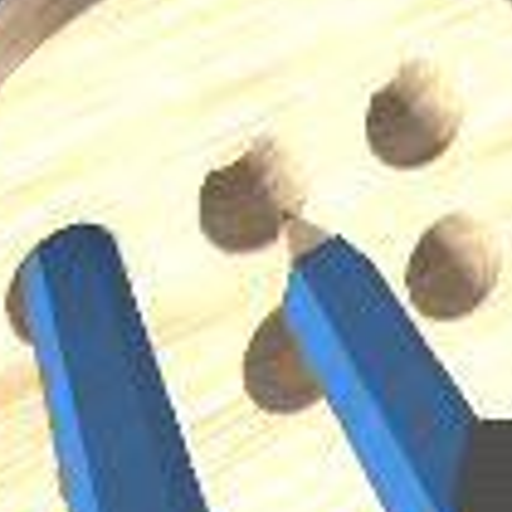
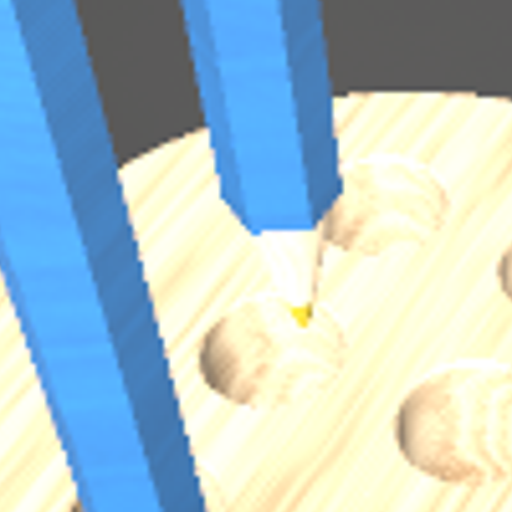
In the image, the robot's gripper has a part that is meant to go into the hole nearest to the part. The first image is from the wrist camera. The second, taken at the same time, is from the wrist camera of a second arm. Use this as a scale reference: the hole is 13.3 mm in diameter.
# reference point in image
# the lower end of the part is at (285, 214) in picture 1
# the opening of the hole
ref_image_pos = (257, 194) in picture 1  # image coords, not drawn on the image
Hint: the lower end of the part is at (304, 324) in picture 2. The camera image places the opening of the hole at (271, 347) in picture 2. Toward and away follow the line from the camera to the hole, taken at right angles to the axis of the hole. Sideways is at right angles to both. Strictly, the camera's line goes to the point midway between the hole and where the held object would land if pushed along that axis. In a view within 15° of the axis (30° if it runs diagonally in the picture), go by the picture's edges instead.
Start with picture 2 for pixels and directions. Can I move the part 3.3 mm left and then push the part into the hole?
Yes. It's already straight, so go ahead.
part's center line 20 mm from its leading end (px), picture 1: (336, 301)
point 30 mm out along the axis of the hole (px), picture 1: (333, 326)
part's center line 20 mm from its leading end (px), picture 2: (277, 164)
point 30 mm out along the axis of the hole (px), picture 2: (223, 100)
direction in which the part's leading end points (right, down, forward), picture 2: [0.03, 0.67, 0.74]
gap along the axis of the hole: 2.3 mm
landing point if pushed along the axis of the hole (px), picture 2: (306, 341)
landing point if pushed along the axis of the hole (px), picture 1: (279, 205)
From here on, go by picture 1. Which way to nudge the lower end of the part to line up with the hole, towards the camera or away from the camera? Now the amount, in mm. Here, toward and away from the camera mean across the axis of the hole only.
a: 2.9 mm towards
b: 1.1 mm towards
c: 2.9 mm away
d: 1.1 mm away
a
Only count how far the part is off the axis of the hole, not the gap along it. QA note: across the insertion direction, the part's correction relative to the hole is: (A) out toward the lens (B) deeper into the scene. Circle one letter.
A
